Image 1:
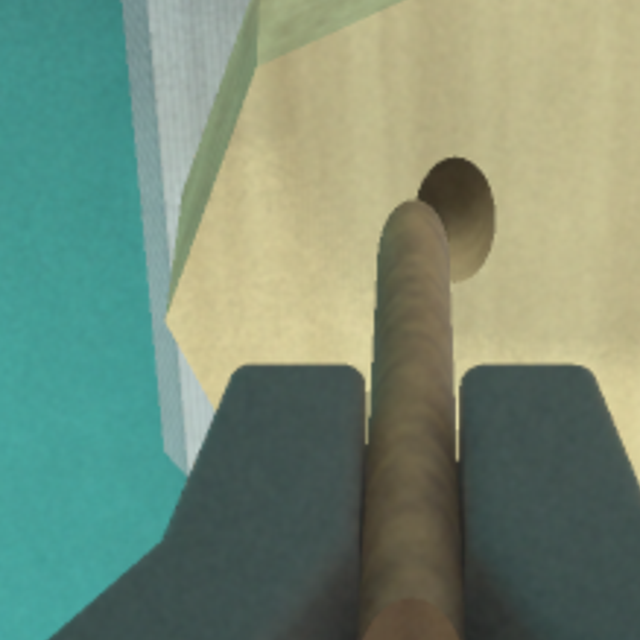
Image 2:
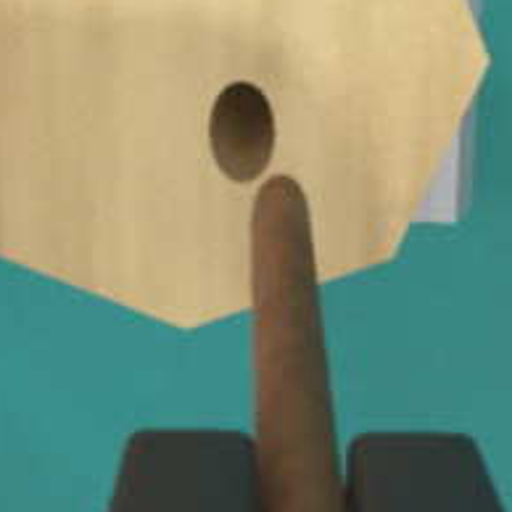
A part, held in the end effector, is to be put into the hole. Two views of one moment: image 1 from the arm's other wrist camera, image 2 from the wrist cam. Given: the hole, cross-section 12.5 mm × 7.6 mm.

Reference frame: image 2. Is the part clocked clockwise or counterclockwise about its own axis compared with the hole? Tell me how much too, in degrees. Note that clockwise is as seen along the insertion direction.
Clockwise, 1°
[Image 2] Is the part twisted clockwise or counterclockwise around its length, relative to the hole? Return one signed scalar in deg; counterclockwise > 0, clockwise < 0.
-1
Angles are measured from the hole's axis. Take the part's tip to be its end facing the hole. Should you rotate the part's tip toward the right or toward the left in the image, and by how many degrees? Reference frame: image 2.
Toward the right, 4°
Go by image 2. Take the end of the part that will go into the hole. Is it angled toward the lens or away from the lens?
Toward the lens
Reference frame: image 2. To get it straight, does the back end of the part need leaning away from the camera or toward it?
Toward the camera
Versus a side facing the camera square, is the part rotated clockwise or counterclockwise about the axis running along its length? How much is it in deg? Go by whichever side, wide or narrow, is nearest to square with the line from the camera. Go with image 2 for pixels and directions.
Clockwise, 5°
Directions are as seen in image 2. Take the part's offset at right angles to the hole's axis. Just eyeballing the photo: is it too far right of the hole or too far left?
It's too far right.
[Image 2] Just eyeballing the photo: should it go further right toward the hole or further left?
It should go further left.
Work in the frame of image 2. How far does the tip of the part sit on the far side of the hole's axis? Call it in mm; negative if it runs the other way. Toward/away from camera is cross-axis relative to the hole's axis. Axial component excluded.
+2.6
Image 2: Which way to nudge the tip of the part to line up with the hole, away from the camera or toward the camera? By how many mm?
Toward, 2.6 mm
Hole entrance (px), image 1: (454, 221)
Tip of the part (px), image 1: (413, 261)
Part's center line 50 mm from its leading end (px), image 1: (411, 563)
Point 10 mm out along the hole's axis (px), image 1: (463, 264)
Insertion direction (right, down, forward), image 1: [-0.03, -0.48, 0.87]
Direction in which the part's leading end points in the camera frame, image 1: [0.03, -0.45, 0.89]
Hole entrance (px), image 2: (242, 132)
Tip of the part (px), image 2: (279, 223)
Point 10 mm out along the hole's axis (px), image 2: (236, 169)
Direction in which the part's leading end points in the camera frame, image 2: [0.00, -0.29, 0.96]
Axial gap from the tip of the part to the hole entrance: 15.9 mm
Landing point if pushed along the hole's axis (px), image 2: (283, 158)
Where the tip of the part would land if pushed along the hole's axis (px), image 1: (403, 191)
